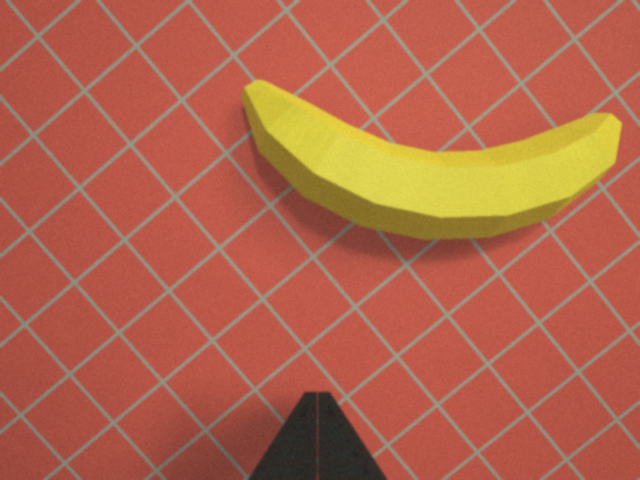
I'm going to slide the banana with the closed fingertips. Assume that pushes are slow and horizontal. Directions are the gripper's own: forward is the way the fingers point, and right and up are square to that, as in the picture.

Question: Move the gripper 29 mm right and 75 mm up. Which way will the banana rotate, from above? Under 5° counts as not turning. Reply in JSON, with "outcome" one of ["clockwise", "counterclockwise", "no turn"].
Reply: {"outcome": "clockwise"}
